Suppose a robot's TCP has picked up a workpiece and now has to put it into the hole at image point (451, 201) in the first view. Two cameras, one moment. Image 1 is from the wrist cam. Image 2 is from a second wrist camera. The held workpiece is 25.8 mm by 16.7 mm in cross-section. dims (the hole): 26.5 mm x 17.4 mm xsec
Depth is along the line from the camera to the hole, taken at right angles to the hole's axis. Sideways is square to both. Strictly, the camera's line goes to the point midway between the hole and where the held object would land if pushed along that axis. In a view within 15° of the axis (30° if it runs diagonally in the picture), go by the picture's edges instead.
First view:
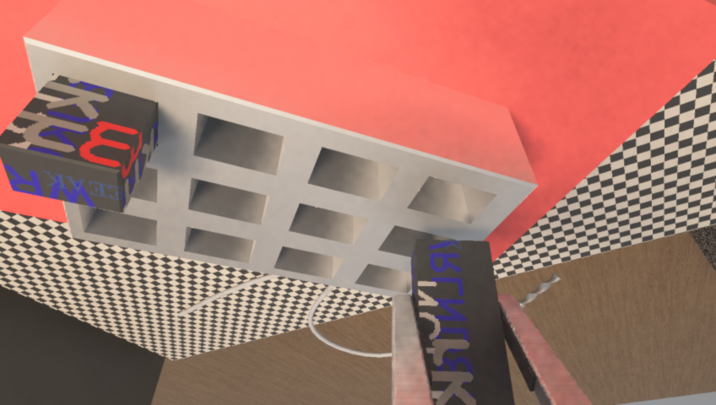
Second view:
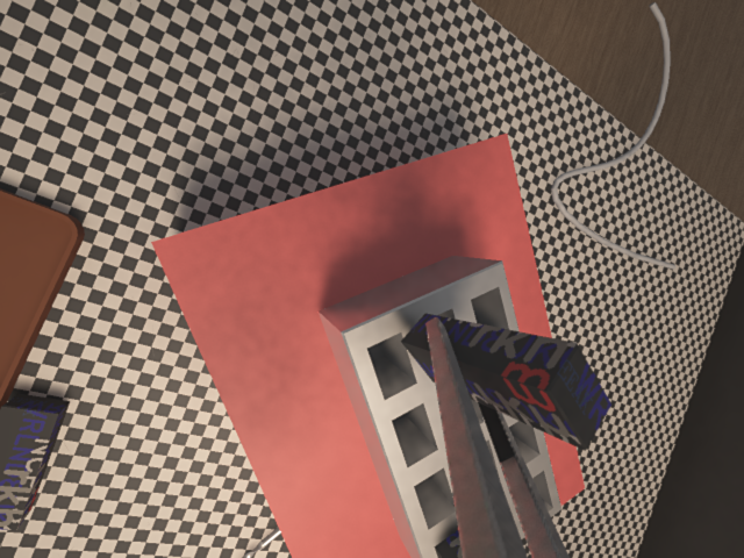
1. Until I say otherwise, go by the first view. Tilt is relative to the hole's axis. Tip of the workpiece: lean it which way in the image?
Left
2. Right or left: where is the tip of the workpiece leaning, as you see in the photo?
right
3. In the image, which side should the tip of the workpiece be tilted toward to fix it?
Left
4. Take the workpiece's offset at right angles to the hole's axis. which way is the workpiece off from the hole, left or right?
left
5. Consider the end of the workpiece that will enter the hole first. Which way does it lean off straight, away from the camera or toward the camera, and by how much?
Toward the camera, 8°
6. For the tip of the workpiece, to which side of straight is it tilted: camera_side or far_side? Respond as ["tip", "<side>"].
["tip", "camera_side"]
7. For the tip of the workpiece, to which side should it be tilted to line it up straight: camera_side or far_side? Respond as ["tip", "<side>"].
["tip", "far_side"]
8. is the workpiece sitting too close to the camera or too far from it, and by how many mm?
too far from the camera, 15 mm
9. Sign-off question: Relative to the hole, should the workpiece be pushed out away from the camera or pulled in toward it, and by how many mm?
In toward the camera, 15 mm
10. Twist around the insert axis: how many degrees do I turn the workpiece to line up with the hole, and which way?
20°, clockwise
